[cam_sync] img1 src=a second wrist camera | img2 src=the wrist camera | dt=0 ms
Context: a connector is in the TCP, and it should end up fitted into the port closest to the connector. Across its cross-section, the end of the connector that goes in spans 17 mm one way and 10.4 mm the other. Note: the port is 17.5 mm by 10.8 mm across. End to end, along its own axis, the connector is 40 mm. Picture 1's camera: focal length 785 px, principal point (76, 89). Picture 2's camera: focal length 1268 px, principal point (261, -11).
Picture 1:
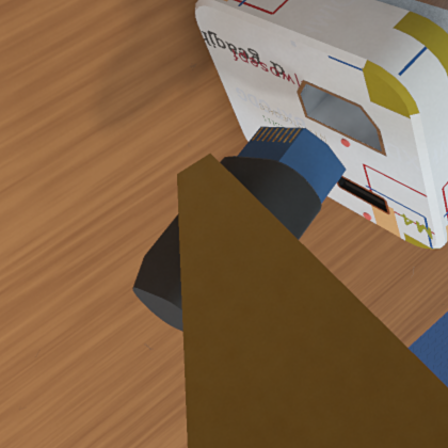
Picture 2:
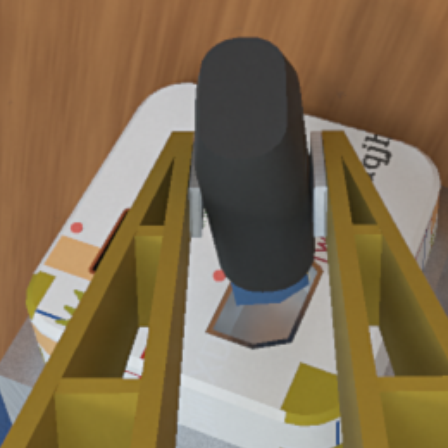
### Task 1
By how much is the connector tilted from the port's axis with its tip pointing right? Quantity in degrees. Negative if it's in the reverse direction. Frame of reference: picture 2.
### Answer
3
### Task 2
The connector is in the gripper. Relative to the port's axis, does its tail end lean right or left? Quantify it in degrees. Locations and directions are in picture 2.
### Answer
left, 3°
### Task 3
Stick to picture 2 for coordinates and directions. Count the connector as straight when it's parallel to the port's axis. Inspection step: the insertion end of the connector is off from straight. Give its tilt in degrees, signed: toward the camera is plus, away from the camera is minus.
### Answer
-7°
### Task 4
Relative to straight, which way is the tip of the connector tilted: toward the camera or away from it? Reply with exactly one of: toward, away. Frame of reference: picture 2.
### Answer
away
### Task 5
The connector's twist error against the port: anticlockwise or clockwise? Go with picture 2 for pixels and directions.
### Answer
The twist error is anticlockwise.
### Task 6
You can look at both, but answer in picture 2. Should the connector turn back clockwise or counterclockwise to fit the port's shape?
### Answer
clockwise
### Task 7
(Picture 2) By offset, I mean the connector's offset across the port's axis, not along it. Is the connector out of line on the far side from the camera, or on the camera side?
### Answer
On the far side from the camera, 0.8 mm.
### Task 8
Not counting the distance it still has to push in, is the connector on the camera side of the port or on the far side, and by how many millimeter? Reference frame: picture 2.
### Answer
On the far side, 0.8 mm.
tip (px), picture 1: (298, 146)
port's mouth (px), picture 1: (337, 114)
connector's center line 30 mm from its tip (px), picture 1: (202, 270)
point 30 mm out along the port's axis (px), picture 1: (229, 224)
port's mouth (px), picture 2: (269, 293)
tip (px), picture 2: (271, 249)
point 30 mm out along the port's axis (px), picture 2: (260, 168)
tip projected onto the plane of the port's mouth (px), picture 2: (274, 288)
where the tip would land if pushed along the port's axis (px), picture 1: (332, 110)
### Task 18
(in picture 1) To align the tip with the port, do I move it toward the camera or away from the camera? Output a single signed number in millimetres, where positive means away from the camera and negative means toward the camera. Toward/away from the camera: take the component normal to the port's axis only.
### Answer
-0.3
